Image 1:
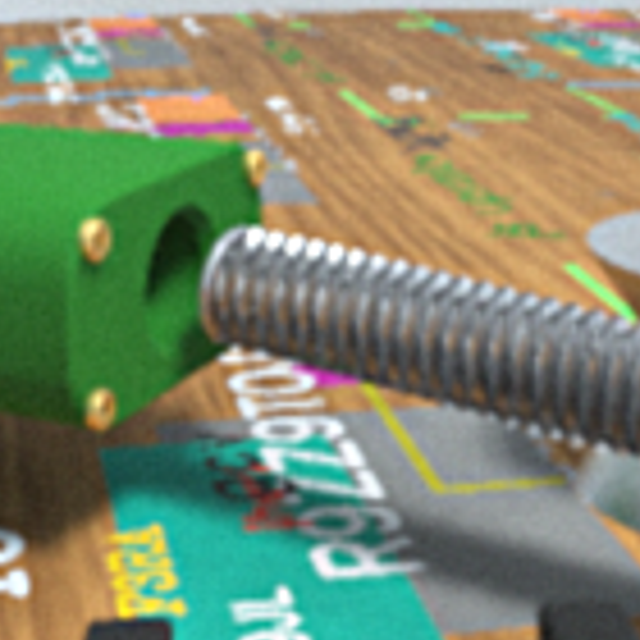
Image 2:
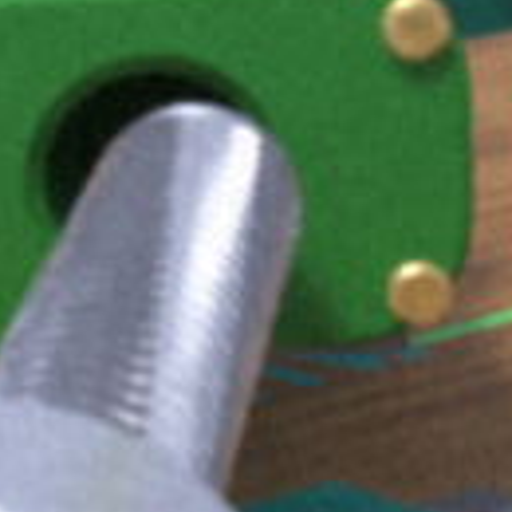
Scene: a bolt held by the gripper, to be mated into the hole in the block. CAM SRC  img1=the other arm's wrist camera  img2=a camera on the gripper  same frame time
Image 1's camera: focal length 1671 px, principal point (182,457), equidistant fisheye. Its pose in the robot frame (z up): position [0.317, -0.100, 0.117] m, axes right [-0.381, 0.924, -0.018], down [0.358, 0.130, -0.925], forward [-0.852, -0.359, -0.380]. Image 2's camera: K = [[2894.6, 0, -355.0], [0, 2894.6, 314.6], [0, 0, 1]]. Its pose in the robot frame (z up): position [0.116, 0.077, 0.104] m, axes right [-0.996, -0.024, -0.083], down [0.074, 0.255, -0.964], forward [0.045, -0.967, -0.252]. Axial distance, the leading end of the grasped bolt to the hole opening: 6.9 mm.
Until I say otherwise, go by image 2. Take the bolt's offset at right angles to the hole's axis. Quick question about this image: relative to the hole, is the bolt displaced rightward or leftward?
It's displaced rightward.
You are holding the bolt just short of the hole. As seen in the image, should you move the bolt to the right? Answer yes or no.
No
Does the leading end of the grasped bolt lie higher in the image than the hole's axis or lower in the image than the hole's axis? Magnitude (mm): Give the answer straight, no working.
0 mm
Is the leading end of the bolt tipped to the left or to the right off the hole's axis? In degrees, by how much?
right, 9°
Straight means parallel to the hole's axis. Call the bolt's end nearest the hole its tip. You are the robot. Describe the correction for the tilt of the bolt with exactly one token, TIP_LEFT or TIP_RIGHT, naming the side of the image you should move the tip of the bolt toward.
TIP_LEFT
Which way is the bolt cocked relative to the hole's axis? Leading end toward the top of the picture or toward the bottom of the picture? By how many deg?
up, 3°
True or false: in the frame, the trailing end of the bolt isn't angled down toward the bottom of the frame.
False
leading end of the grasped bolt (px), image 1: (232,284)
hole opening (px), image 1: (183,281)
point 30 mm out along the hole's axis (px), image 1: (355,305)
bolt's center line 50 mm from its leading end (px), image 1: (507,355)
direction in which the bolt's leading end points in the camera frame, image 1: [-0.79, -0.26, 0.56]
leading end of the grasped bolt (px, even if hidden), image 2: (196,202)
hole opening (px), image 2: (153,182)
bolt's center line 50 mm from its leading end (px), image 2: (126,373)
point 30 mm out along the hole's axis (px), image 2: (167,256)
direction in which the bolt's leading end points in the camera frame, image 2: [0.28, -0.31, 0.91]
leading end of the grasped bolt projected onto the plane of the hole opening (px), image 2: (192,186)
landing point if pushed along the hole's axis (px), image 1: (194,279)
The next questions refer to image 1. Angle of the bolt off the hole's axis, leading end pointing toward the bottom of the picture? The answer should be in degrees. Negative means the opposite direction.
-5
